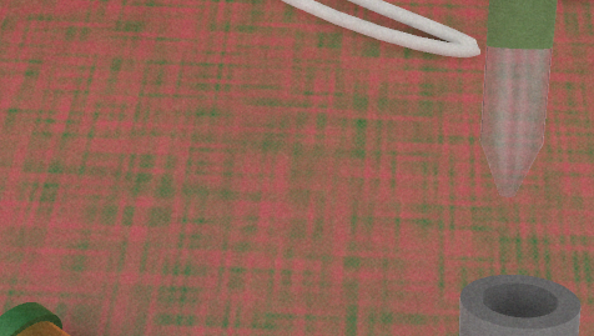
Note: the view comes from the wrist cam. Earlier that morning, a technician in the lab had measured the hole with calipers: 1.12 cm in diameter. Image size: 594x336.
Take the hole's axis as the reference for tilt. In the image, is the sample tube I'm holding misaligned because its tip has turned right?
No
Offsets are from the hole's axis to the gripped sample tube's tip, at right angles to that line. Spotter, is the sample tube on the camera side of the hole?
No
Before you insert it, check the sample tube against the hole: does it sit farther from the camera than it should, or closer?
Farther
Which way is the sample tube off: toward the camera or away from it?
Away from the camera, 19 mm.
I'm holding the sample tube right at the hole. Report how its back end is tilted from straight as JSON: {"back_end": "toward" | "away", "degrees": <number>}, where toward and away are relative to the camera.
{"back_end": "away", "degrees": 2}
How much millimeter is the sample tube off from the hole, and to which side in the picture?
3 mm to the left
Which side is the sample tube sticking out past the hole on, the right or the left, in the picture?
left
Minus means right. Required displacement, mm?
-3 mm
